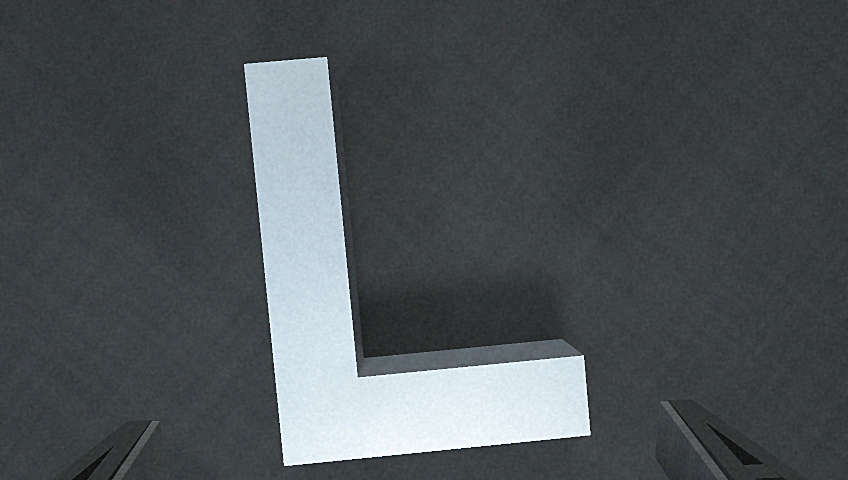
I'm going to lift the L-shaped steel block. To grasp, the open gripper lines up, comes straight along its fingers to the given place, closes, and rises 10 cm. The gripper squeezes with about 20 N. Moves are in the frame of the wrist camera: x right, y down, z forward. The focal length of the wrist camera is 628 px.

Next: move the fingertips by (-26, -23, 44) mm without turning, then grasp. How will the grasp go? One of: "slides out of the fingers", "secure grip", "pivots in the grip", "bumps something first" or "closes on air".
secure grip

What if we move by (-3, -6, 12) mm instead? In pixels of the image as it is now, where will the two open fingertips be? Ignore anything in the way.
(173, 401) and (621, 384)
